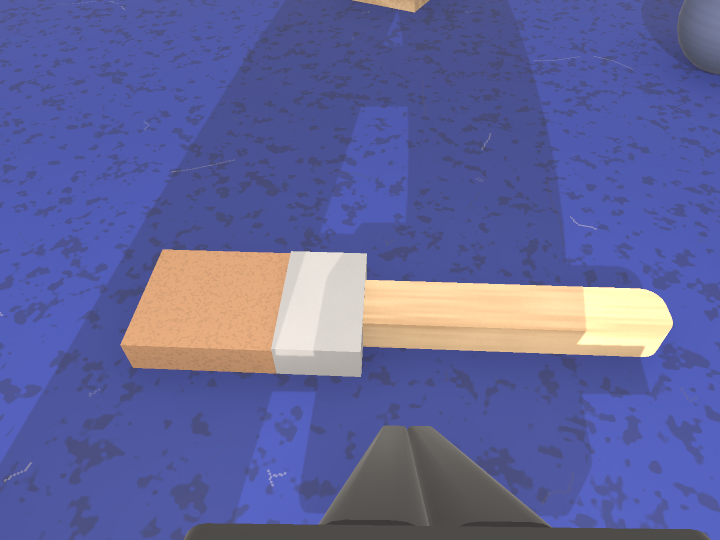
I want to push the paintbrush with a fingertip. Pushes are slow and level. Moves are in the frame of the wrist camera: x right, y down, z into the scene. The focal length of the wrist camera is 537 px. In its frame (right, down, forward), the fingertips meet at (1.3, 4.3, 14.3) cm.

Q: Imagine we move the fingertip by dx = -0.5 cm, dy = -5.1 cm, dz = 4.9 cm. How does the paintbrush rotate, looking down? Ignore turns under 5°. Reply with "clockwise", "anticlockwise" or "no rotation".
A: anticlockwise

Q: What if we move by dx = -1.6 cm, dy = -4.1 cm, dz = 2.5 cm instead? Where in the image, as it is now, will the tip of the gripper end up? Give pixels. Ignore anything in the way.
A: (347, 275)
